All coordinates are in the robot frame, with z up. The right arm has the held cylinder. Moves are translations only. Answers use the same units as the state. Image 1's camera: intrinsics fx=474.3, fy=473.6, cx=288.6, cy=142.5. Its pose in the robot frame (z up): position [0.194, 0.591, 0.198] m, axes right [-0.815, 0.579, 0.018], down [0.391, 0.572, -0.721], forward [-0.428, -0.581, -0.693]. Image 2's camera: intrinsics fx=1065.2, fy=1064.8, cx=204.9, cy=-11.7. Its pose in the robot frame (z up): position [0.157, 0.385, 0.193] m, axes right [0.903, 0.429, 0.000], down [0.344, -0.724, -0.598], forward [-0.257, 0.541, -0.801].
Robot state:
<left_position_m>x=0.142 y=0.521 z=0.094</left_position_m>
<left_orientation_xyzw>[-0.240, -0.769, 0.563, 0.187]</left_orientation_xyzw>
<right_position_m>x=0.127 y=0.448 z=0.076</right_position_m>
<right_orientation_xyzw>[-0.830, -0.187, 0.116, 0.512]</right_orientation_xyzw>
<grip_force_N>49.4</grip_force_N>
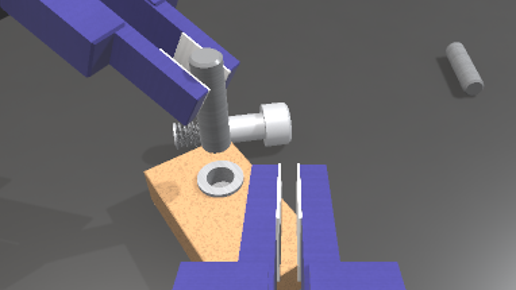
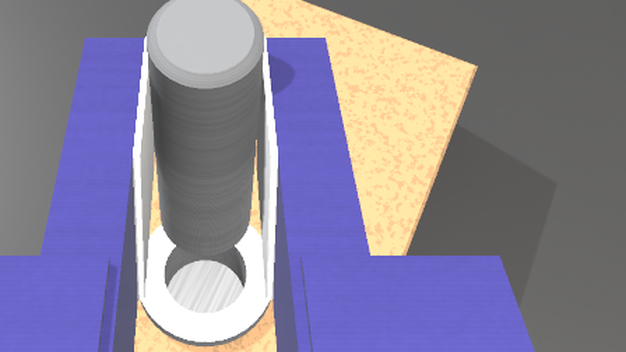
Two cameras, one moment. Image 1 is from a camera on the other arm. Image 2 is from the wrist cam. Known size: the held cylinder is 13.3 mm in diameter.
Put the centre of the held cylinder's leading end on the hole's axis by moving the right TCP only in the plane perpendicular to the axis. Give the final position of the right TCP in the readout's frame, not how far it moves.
x=0.127 y=0.448 z=0.076
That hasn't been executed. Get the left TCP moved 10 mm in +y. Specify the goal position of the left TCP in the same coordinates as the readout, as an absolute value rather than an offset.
x=0.142 y=0.531 z=0.094
